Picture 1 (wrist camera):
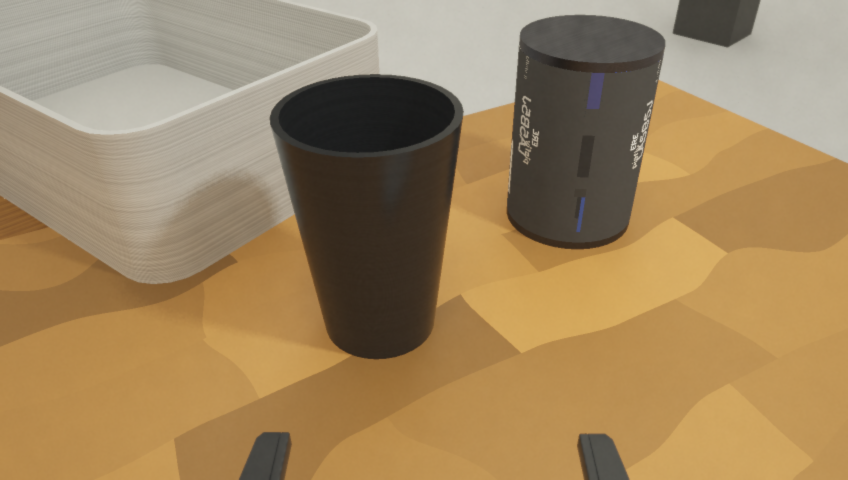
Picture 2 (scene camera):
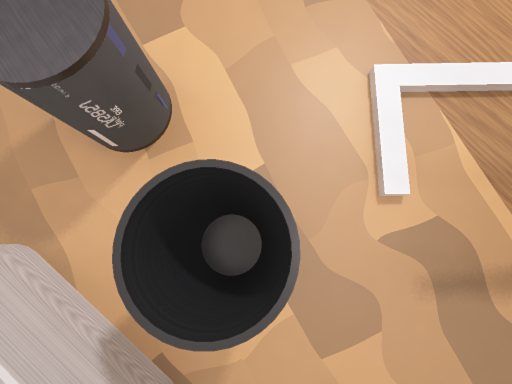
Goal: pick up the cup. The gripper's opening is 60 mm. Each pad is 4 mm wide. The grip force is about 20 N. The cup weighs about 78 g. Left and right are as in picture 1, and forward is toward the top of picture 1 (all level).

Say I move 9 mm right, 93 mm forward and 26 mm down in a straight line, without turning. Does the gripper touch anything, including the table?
No.
